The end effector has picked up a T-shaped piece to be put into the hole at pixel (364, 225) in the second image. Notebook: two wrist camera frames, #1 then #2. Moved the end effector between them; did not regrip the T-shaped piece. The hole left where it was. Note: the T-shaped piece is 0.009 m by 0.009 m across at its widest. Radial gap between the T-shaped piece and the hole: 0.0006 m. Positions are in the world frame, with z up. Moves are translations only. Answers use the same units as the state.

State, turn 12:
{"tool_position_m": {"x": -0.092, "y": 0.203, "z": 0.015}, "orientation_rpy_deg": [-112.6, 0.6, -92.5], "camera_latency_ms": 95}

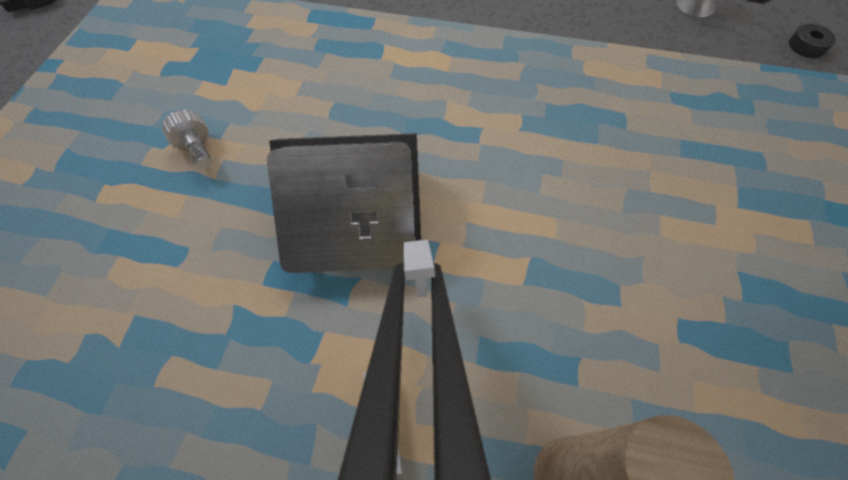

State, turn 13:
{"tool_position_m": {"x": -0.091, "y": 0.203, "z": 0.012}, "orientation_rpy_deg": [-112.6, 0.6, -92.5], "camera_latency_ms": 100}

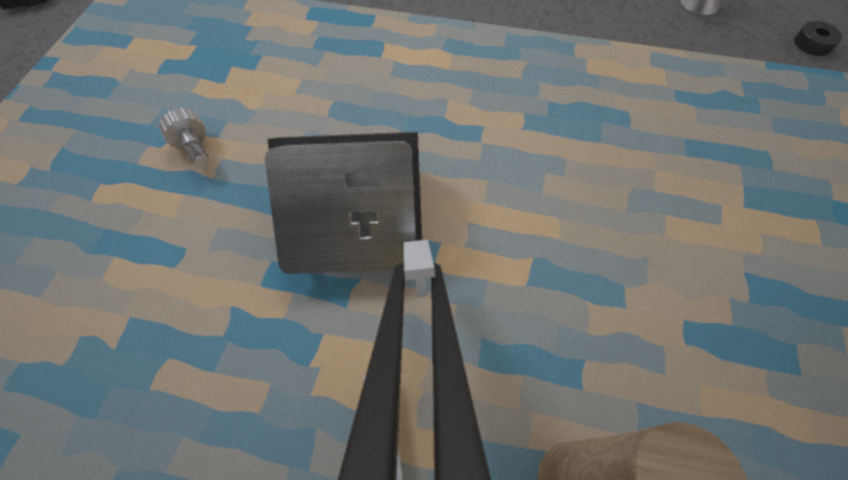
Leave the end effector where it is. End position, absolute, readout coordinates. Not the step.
{"x": -0.091, "y": 0.203, "z": 0.012}
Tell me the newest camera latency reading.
100 ms
